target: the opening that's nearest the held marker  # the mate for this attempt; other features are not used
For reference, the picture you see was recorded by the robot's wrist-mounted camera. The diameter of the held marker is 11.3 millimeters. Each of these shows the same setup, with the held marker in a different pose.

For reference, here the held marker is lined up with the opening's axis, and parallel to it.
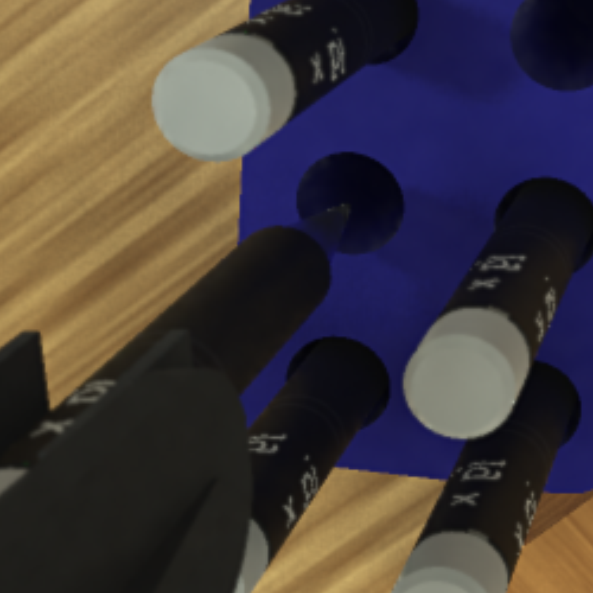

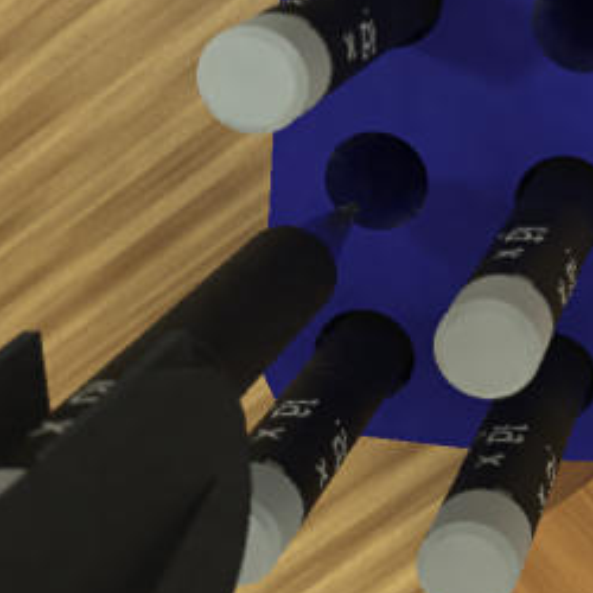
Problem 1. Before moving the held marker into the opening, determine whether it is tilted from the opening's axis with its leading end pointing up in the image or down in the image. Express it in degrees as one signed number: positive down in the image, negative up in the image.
0
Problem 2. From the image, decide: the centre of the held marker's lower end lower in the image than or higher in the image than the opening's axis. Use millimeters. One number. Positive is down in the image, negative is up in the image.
0.5
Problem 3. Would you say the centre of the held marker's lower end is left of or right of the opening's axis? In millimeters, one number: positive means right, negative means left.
-0.1
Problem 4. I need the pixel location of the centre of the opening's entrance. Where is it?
(376,181)

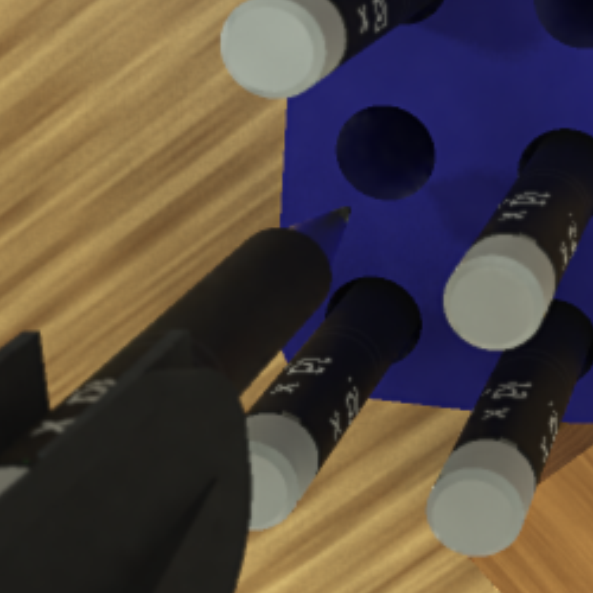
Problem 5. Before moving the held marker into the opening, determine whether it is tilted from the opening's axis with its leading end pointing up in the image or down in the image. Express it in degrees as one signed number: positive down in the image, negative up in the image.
0
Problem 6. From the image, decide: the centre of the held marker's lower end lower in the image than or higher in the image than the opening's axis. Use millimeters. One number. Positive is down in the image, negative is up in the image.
2.2
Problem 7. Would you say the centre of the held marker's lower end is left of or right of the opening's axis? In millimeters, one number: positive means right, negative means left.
0.3
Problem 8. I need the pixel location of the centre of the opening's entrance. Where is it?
(385,153)

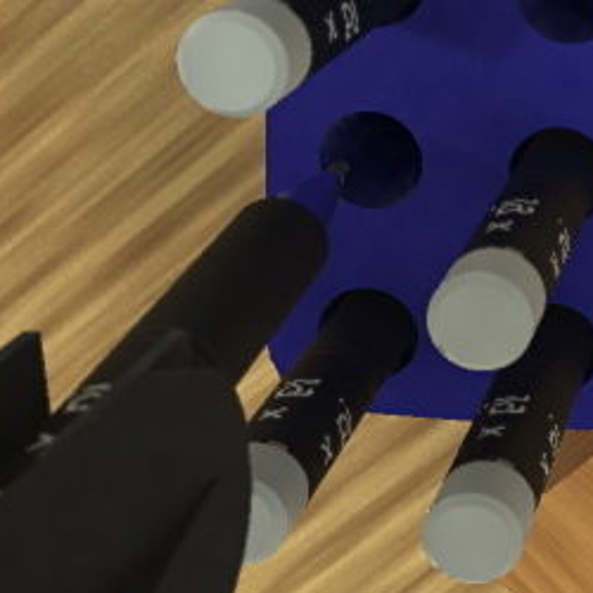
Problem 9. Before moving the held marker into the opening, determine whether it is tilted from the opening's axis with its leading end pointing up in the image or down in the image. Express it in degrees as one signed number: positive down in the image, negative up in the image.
-4
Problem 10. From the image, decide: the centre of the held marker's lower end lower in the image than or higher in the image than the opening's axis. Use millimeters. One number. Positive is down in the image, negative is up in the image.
-3.0
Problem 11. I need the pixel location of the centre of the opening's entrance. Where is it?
(371,160)
